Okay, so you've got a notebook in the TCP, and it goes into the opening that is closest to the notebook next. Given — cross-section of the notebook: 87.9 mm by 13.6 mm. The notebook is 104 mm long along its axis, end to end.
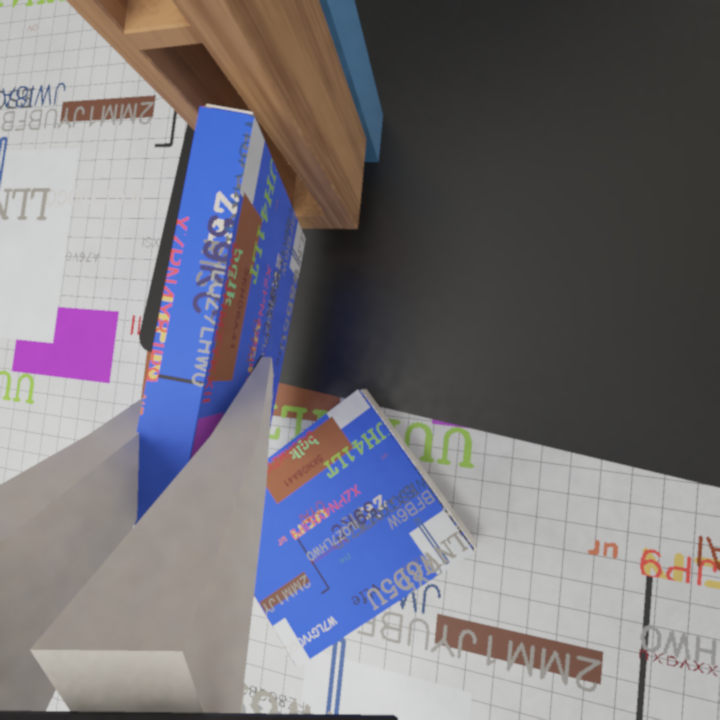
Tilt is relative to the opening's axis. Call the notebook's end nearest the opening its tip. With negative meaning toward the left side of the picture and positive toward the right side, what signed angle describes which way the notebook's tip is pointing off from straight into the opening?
+4°
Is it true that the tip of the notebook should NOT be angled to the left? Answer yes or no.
no
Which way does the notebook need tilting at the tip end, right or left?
Left
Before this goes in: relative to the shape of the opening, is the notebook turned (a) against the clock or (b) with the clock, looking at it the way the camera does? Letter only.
b
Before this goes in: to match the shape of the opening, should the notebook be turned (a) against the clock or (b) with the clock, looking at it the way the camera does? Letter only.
a
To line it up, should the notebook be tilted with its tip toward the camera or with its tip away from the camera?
Tilt it 2° with its tip away from the camera.
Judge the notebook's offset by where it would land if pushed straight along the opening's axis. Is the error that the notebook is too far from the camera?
Yes
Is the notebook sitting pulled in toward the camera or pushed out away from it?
Pushed out away from the camera, 5.6 mm.
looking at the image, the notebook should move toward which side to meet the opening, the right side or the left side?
the left side
